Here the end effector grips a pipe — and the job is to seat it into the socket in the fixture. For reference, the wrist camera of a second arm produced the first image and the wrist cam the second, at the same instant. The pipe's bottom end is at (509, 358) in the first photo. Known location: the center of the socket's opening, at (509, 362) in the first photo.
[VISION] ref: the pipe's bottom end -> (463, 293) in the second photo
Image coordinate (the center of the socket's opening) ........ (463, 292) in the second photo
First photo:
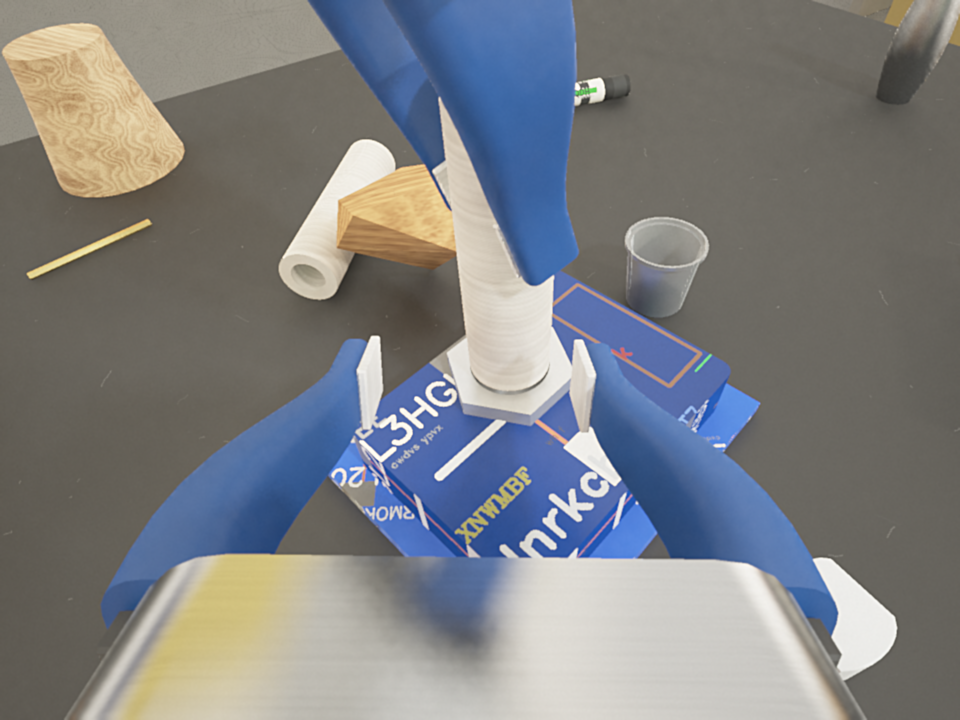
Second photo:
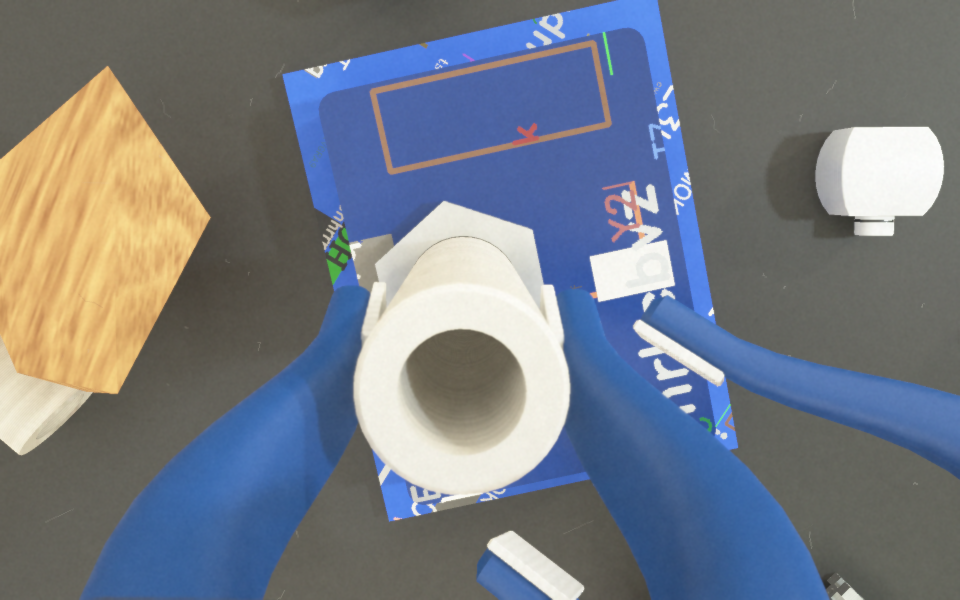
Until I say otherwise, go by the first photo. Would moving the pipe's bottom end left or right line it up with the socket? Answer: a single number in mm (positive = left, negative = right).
0.0

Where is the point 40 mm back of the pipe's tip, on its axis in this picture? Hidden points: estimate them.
(506, 271)

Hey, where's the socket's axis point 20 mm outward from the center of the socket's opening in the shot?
(508, 323)

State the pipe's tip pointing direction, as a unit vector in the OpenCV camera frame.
[0.06, 0.66, 0.75]

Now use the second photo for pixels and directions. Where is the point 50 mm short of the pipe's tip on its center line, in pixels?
(462, 326)

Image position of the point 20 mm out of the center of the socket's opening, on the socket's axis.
(463, 303)

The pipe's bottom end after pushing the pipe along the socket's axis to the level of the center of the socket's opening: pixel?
(463, 292)

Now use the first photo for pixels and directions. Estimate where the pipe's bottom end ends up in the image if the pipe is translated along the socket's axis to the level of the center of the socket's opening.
(509, 363)

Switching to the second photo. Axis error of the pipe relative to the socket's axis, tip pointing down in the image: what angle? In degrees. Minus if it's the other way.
-0.1
